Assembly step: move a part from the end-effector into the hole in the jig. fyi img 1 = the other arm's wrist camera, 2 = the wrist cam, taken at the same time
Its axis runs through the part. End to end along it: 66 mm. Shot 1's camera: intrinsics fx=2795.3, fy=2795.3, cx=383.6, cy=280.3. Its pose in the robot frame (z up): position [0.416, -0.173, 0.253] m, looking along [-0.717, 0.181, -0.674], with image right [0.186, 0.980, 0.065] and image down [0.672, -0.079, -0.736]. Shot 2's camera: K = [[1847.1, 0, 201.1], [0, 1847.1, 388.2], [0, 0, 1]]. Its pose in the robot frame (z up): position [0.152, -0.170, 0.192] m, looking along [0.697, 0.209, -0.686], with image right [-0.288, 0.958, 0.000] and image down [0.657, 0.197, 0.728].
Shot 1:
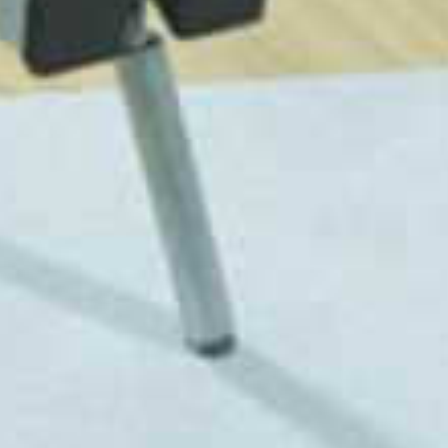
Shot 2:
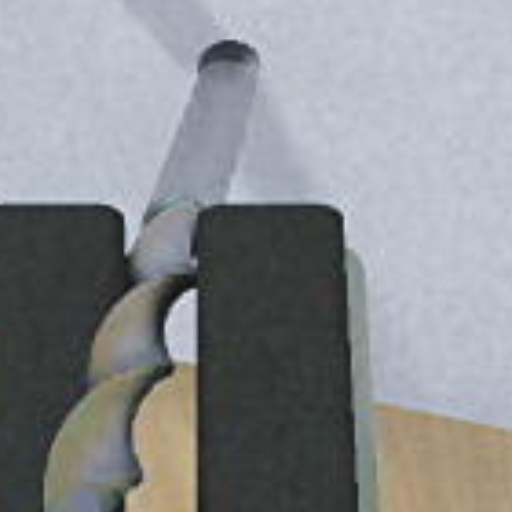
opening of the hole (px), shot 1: [211, 340]
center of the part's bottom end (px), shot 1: [212, 332]
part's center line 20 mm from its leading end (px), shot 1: [160, 136]
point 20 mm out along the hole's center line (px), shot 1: [216, 173]
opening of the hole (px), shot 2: [229, 66]
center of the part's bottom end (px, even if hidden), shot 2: [226, 87]
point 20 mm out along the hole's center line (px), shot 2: [232, 240]
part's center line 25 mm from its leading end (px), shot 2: [186, 205]
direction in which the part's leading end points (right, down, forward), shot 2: [0.12, -0.45, 0.89]
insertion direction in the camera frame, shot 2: [0.00, -0.73, 0.69]
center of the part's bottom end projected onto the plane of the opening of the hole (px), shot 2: [226, 74]
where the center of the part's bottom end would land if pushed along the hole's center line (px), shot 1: [211, 346]
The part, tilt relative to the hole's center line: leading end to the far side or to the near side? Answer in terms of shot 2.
far side
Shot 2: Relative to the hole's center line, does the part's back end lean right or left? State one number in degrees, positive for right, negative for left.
-6
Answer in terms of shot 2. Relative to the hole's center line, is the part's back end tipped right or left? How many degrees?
6° left
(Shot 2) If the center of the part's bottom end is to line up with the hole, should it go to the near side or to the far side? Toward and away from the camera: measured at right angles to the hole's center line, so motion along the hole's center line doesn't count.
near side
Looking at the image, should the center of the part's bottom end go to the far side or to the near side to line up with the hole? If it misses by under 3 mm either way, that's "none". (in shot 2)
none
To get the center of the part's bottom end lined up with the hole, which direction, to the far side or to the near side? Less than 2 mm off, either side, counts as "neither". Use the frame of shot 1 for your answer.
neither
